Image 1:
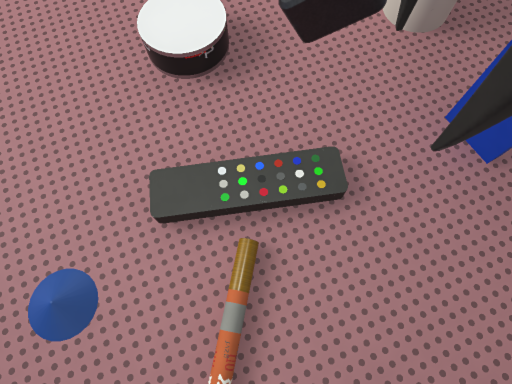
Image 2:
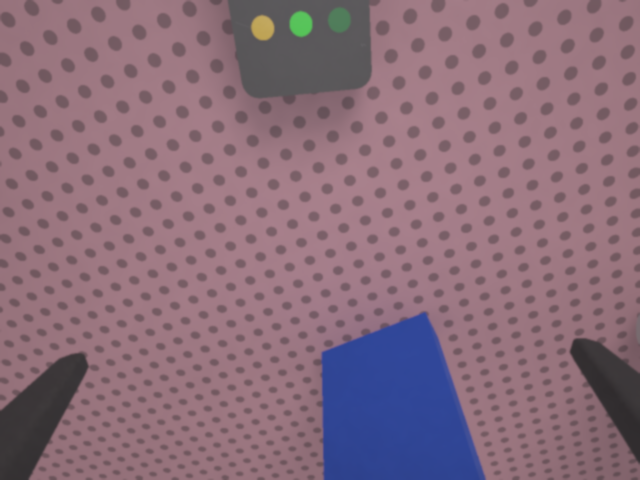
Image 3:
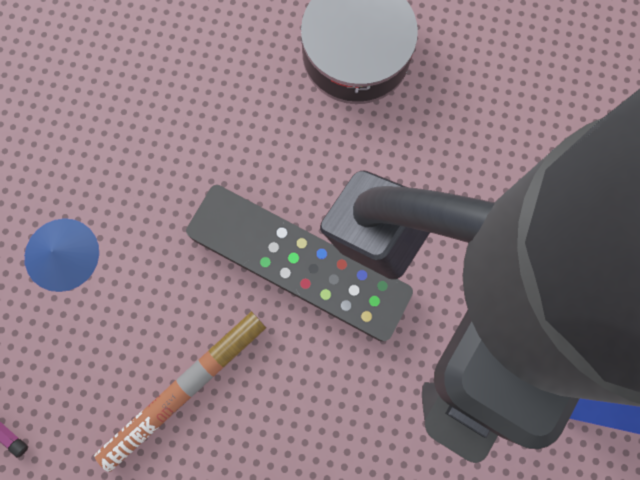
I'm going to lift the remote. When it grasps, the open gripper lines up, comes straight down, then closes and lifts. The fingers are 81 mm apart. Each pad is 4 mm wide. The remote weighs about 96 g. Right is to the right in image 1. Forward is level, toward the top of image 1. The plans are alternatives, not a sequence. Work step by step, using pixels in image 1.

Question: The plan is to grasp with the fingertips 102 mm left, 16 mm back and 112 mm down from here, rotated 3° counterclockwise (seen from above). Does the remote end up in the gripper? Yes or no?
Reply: Open fingertips: [241, 144] and [252, 230]
Their height above the table: 6 mm
Way in: clear.
The fingers overlap it by 12 mm from their tips.
Width at the pads: 42 mm
Once gripped, the pads press on it head-on.
Weight: about 96 g
Center of mass: [247, 184], 1 mm horizontally from the middle of where it's gripped
The pads can hold that.
Answer: Yes

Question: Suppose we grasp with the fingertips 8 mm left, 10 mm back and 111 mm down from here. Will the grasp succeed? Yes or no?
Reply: Open fingertips: [347, 136] and [364, 222]
Their height above the table: 7 mm
Way in: clear.
Between the pads: nothing. They close 9 mm to the side of it.
Answer: No

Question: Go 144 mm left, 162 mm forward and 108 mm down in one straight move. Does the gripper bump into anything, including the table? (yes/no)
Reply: Path of the gripper's tip: [415, 84] to [207, 25]
Height above the table: 118 mm to 10 mm
After 230 mm, a finger hits the can at [208, 44].
Answer: yes

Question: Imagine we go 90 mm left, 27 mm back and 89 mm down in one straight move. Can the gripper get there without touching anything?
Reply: Path of the gripper's tip: [415, 84] to [259, 187]
Height above the table: 118 mm to 29 mm
Nothing is in the way.
Answer: Yes

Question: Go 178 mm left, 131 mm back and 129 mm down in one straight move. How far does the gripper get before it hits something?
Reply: Path of the gripper's tip: [415, 84] to [149, 328]
Height above the table: 118 mm to -10 mm
After 236 mm, a finger hits the table at [166, 258].
Answer: About 236 mm

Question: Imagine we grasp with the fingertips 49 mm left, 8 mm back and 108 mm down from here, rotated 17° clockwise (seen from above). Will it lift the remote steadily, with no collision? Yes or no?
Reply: Open fingertips: [300, 218] and [315, 133]
Their height above the table: 10 mm
Way in: clear.
The fingers overlap it by 7 mm from their tips.
Width at the pads: 46 mm
Once gripped, the pads press on it about 20° from head-on.
Weight: about 96 g
Center of mass: [247, 184], 52 mm horizontally from the middle of where it's gripped
The pads can hold that.
Answer: Yes

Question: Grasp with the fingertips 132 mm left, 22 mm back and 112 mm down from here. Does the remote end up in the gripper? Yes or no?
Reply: Open fingertips: [209, 149] and [212, 237]
Their height above the table: 6 mm
Way in: clear.
The fingers overlap it by 11 mm from their tips.
Width at the pads: 42 mm
Once gripped, the pads press on it head-on.
Weight: about 96 g
Center of mass: [247, 184], 32 mm horizontally from the middle of where it's gripped
The pads can hold that.
Answer: Yes

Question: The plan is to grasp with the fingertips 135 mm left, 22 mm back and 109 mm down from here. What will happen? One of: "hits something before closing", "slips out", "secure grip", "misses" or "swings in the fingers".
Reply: Open fingertips: [206, 148] and [209, 236]
Their height above the table: 9 mm
Way in: clear.
The fingers overlap it by 8 mm from their tips.
Width at the pads: 42 mm
Once gripped, the pads press on it head-on.
Weight: about 96 g
Center of mass: [247, 184], 34 mm horizontally from the middle of where it's gripped
The pads can hold that.
Answer: secure grip
